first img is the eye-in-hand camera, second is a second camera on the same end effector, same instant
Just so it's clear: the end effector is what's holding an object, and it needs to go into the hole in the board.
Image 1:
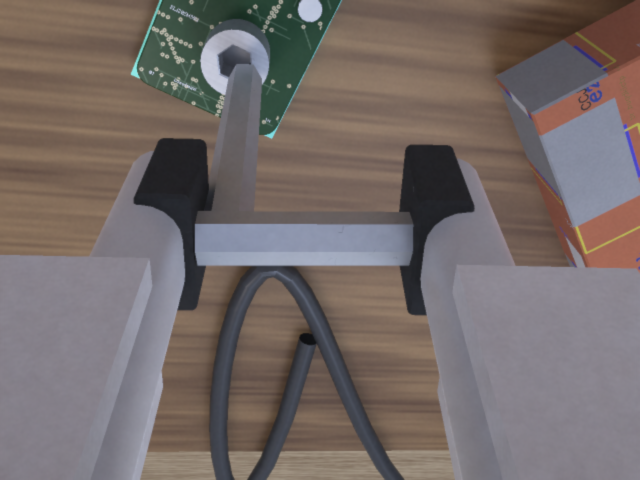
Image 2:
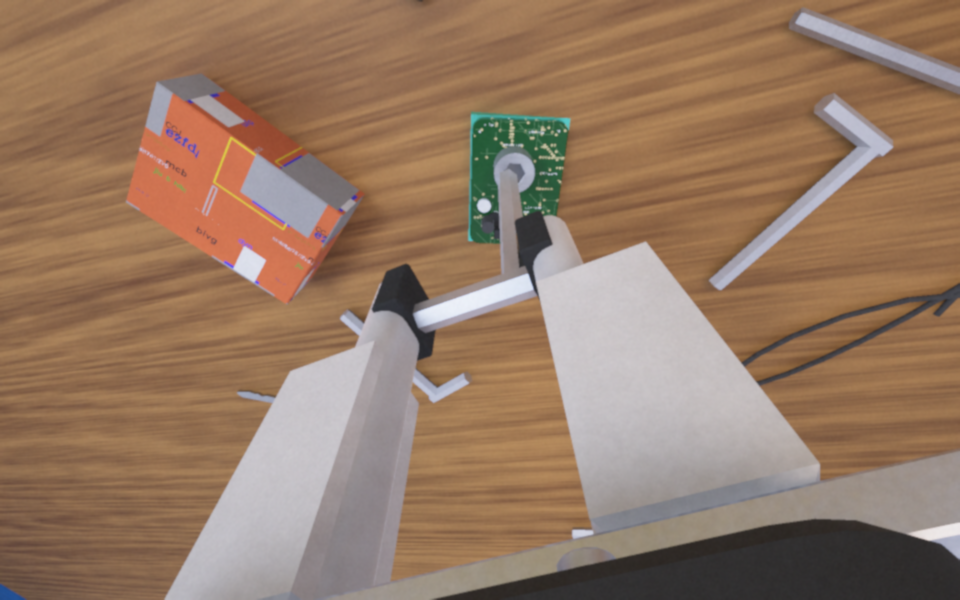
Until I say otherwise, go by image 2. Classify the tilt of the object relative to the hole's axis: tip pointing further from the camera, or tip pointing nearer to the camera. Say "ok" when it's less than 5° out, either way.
ok

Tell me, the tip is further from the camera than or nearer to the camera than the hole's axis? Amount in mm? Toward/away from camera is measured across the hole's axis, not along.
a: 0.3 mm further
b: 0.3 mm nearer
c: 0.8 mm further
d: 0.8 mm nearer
d

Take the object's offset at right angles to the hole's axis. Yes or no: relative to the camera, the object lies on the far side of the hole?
No

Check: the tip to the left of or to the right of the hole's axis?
left

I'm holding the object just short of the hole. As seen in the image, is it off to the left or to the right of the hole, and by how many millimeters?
To the left, 3.0 mm

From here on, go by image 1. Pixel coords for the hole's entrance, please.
[234, 63]

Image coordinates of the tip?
[245, 77]

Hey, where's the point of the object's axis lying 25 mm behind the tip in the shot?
[240, 115]

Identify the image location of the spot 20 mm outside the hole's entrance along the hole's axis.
[228, 91]

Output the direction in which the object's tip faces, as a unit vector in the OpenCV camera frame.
[-0.05, -0.49, 0.87]

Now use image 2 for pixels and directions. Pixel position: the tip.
[507, 178]

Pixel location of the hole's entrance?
[514, 173]

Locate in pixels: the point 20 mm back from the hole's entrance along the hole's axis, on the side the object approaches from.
[517, 191]

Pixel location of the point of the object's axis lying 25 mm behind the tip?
[509, 203]

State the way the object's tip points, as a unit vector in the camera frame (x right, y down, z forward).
[0.02, -0.57, 0.82]

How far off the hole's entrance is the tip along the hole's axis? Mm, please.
6.1 mm

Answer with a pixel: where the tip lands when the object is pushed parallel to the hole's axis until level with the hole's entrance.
[506, 173]

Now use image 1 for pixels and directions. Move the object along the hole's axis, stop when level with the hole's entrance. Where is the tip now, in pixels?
[246, 69]
